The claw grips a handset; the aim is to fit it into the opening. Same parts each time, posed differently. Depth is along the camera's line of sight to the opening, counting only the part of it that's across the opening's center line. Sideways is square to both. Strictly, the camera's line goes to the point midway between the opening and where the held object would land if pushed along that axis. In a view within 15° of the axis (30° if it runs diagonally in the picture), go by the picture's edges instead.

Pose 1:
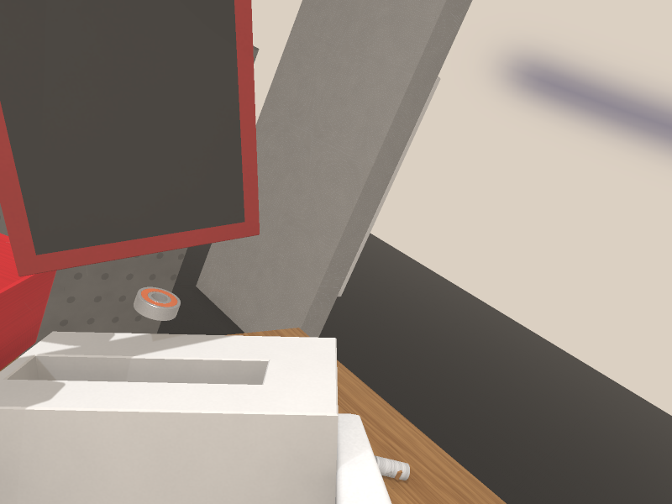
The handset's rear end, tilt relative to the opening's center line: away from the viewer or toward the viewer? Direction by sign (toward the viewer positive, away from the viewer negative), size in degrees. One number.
7.7
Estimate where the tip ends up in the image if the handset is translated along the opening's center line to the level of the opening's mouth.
[156, 351]

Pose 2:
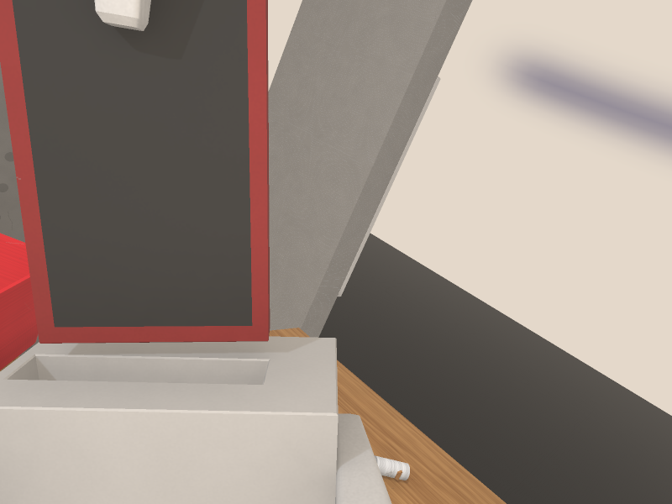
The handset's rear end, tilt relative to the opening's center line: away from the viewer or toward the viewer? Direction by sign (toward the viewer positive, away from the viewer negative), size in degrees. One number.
0.0
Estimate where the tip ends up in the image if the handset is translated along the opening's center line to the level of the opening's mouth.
[161, 354]

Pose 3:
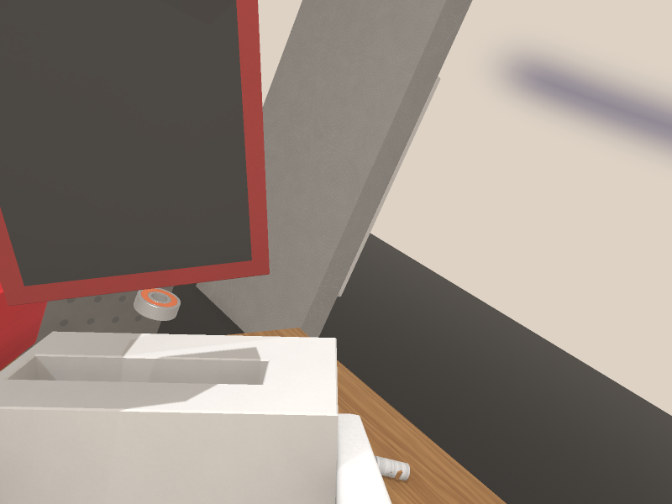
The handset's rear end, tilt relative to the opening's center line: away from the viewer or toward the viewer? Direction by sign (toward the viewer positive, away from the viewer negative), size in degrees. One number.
10.8
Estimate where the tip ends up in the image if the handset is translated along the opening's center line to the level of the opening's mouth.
[154, 369]
